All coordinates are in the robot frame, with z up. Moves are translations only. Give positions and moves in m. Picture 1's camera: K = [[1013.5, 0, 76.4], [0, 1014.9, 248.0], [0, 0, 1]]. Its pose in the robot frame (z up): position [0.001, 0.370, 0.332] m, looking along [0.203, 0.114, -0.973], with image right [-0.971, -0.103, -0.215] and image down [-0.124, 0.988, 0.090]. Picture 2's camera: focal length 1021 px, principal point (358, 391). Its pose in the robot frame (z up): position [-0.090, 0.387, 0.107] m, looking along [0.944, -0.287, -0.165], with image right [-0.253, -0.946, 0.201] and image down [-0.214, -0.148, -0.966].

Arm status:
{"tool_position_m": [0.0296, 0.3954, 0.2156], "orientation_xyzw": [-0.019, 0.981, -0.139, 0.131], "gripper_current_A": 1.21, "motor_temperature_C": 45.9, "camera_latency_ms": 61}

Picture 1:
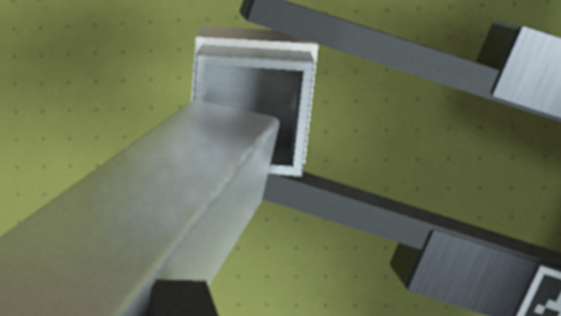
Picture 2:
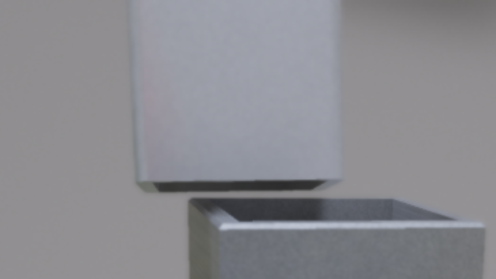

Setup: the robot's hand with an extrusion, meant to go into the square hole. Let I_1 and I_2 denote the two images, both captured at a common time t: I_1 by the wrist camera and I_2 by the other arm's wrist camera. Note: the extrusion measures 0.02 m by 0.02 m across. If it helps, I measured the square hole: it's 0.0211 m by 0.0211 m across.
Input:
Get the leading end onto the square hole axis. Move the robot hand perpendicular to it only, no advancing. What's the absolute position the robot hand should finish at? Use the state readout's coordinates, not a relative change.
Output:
[0.0252, 0.3873, 0.2170]
